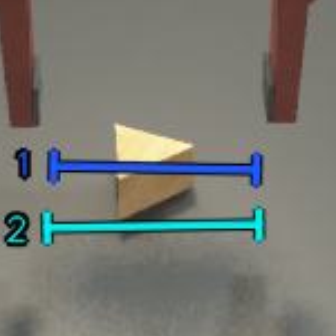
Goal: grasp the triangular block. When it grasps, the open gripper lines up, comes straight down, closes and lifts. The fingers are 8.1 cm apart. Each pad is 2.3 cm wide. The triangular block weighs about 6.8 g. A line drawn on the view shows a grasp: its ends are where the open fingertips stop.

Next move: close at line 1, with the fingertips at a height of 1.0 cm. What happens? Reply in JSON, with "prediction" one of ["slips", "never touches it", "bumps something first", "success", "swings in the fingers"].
{"prediction": "success"}
